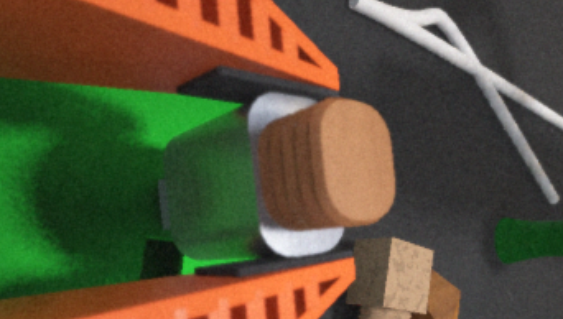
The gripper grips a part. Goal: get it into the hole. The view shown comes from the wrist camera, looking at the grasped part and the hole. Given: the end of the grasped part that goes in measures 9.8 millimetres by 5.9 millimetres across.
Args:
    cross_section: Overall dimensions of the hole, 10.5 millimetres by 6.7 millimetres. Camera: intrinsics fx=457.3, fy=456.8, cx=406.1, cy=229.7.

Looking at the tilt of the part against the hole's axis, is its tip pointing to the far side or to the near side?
Near side
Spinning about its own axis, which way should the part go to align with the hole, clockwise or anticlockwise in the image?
It should go clockwise.
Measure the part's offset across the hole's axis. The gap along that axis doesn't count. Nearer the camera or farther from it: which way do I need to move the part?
Nearer the camera.
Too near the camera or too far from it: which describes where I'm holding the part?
Too far from it.
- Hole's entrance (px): (162,266)
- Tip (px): (174,204)
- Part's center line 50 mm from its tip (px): (337,166)
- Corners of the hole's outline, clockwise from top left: (148,238), (183,242), (176,293), (140,291)
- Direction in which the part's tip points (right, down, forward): [-0.76, 0.07, 0.65]
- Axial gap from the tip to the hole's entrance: 1 mm
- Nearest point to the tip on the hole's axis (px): (164,266)
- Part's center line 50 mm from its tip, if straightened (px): (324,167)
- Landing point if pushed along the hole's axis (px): (172,205)
